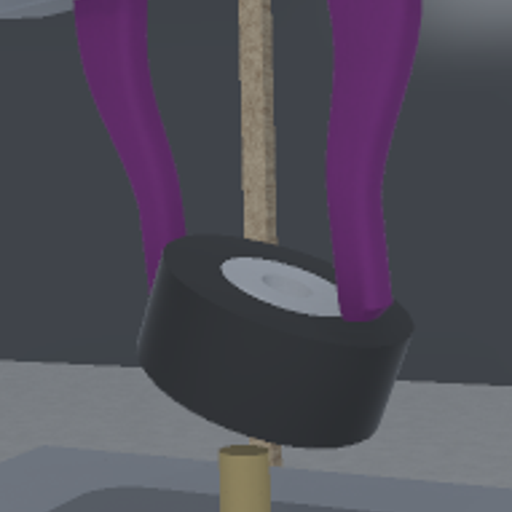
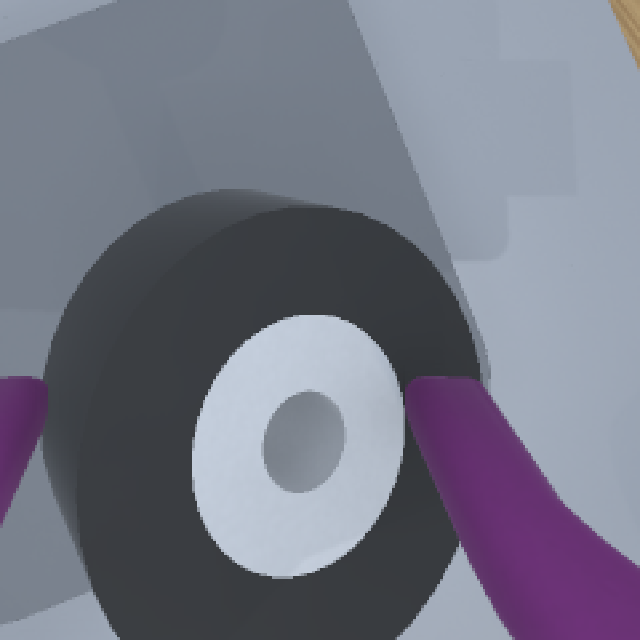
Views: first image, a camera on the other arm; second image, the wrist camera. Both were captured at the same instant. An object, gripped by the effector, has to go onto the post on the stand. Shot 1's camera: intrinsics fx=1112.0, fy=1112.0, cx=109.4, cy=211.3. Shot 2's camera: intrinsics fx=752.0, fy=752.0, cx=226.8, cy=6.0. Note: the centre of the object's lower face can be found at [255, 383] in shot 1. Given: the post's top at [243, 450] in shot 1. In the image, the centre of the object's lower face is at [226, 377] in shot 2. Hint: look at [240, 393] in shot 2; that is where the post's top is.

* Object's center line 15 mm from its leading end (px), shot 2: [293, 432]
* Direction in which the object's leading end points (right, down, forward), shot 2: [-0.40, 0.13, 0.91]
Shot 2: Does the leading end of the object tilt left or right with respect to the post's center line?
Left
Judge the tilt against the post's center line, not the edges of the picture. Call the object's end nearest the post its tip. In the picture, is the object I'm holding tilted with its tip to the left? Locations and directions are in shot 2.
Yes
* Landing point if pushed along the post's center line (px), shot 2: [225, 348]
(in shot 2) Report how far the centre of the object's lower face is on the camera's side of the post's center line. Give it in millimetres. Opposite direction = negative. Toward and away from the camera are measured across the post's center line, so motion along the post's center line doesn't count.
5
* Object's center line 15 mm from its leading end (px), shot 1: [283, 297]
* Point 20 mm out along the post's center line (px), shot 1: [240, 321]
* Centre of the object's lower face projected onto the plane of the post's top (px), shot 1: [257, 443]
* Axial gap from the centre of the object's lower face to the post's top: 10 mm
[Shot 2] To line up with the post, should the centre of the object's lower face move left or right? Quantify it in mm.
Right, 1 mm
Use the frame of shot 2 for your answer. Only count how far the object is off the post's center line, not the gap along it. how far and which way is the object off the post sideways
1 mm left
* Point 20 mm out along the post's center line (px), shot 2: [245, 476]
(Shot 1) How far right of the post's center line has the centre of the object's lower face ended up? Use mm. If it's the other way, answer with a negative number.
2
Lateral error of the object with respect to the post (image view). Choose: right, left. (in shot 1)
Right
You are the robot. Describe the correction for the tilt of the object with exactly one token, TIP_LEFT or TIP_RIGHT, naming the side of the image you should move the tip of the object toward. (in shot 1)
TIP_RIGHT
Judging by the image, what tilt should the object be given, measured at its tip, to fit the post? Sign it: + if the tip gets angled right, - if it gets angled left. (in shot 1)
17°
